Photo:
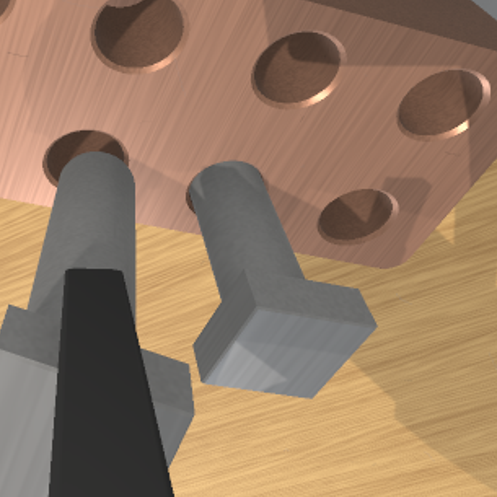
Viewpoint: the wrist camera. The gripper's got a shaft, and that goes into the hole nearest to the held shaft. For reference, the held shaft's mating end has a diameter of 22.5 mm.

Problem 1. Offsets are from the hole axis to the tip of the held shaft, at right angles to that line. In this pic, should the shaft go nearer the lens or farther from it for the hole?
Nearer

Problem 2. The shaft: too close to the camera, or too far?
Too far

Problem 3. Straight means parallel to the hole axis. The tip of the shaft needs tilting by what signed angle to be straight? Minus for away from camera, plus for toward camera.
+17.5°

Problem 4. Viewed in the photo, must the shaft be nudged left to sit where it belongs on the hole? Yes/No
Yes

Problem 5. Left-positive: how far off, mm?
-2 mm

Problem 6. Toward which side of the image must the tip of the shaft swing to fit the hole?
Left

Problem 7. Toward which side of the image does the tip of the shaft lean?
Right
